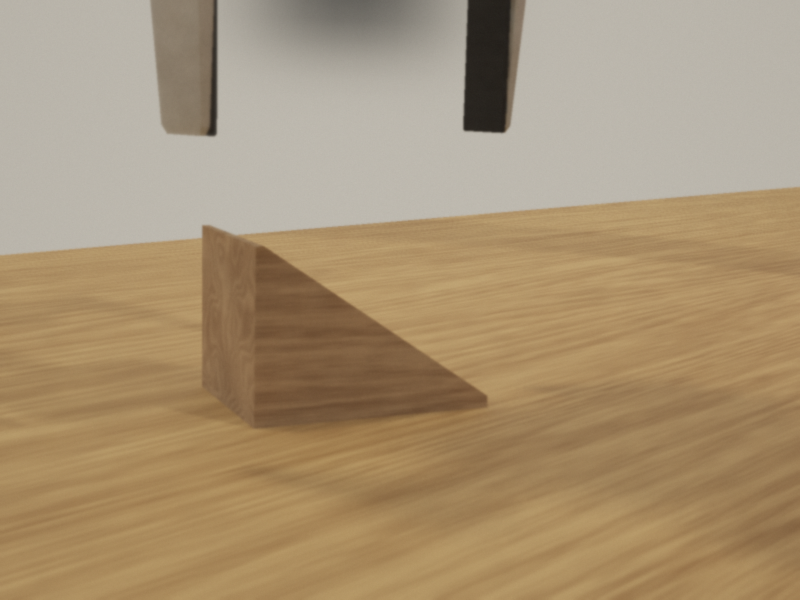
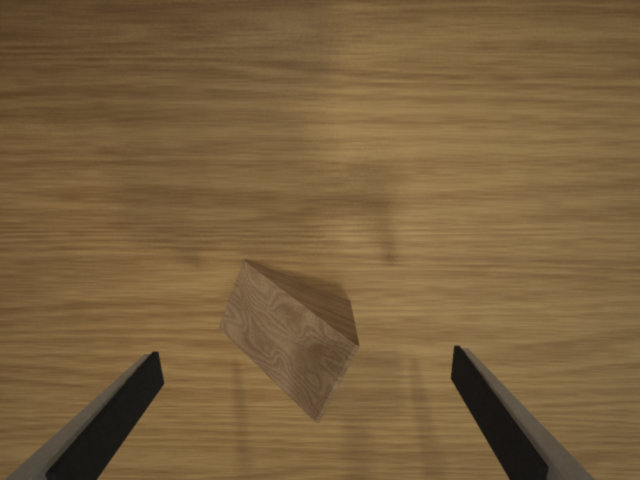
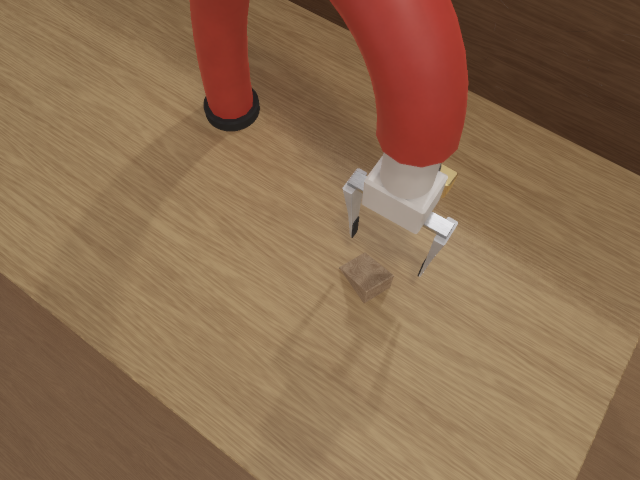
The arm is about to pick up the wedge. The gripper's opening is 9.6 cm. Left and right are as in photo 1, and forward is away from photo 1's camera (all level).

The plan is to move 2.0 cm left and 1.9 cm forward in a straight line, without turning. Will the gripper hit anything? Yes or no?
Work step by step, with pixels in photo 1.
Path of the gripper's tip: (357, 133) to (279, 128)
Height above the table: 6.9 cm to 6.9 cm
Nothing is in the way.
Answer: No
